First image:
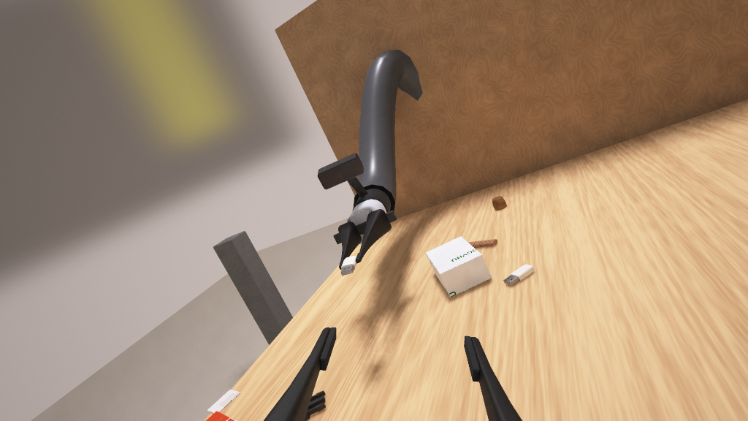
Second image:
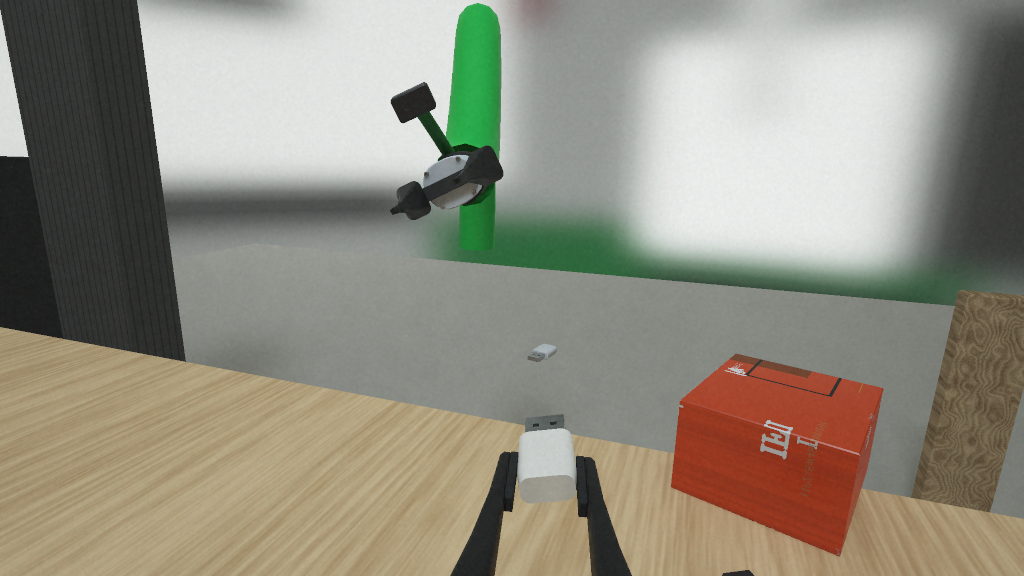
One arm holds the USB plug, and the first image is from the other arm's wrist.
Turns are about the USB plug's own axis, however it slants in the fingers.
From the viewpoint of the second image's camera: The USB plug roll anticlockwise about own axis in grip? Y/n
yes
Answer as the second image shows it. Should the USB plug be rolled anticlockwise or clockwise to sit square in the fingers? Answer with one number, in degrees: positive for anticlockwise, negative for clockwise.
-9
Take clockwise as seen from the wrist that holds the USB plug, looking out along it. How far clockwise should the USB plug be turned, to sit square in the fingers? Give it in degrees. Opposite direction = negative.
9
